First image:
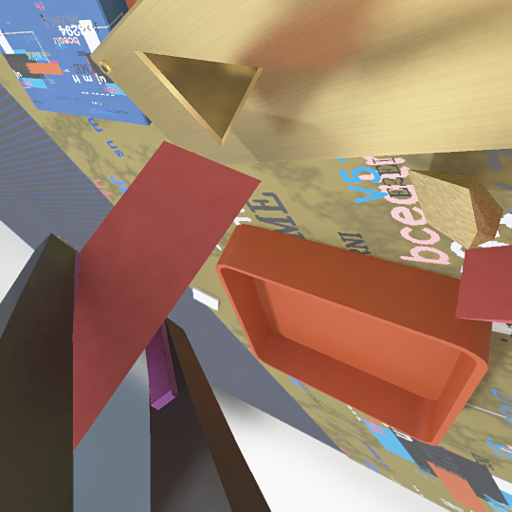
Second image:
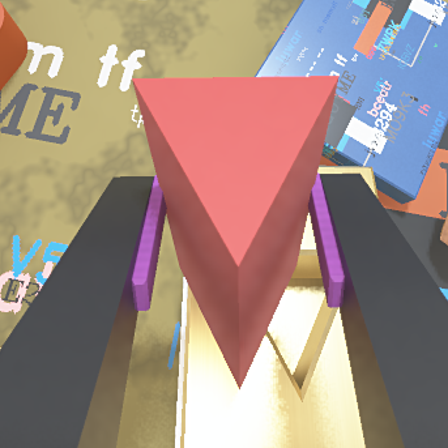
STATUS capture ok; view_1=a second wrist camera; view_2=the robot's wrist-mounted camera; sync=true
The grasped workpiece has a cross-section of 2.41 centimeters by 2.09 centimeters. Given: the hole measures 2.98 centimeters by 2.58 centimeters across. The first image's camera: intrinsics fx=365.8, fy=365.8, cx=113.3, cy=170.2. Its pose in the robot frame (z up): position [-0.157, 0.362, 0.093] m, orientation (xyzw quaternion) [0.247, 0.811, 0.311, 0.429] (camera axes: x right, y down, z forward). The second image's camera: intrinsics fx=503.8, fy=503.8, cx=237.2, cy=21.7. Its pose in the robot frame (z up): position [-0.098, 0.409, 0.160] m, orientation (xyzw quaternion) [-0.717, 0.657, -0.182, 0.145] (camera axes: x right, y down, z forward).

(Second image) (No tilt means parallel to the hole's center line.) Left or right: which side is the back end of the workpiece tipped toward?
Left
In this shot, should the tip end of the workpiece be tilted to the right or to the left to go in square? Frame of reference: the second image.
It should be tilted to the left.
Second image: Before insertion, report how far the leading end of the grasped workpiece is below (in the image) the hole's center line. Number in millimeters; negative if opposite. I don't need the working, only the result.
4.1
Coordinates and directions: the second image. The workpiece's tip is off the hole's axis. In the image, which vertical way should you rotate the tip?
Up
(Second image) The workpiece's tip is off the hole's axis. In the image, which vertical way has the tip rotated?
Down
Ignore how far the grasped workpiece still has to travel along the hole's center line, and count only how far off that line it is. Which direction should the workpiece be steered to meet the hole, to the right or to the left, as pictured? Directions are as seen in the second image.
It should be steered to the right.
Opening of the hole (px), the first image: [201, 92]
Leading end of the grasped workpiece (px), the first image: [217, 175]
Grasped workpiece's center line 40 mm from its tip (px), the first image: [103, 334]
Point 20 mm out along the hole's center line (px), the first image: [146, 158]
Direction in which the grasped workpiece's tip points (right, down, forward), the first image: [0.60, -0.78, 0.14]
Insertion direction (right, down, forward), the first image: [0.63, -0.74, 0.24]
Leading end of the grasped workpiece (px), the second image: [238, 303]
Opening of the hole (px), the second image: [294, 295]
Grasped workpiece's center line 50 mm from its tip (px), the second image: [237, 186]
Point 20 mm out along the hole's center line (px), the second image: [310, 273]
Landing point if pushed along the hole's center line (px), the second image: [234, 315]
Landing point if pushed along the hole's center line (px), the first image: [250, 132]
